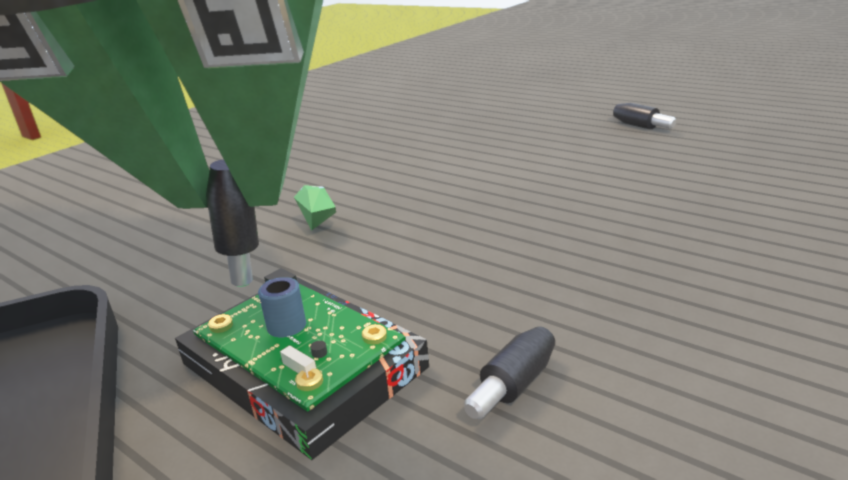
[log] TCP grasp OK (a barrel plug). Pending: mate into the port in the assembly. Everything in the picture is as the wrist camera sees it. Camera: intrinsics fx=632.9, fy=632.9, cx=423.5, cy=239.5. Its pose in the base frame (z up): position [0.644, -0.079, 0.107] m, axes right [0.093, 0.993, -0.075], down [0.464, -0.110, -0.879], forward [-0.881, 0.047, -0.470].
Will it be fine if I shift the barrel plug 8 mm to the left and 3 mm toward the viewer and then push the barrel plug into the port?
Not yet. That move goes the wrong way. Swing the barrel plug's top 5 degrees to the left and 2 degrees away from the viewer, pivoting on its tip. Move the barrel plug 8 mm to the right and 3 mm toward the viewer. Then slide it straight in.
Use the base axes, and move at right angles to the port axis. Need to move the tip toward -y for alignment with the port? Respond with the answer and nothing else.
No
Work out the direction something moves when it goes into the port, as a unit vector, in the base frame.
[0.00, 0.00, -1.00]
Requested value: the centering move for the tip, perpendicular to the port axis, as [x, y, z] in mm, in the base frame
[1.3, 9.0, 0.0]
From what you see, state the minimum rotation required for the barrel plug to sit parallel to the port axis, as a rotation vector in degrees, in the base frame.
[5, -1, 0]
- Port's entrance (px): (278, 287)
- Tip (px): (242, 282)
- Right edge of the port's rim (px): (290, 284)
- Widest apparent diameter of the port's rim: 25 px
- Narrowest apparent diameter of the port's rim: 12 px
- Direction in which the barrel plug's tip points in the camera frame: [-0.02, 0.88, 0.48]
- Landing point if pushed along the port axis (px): (243, 288)
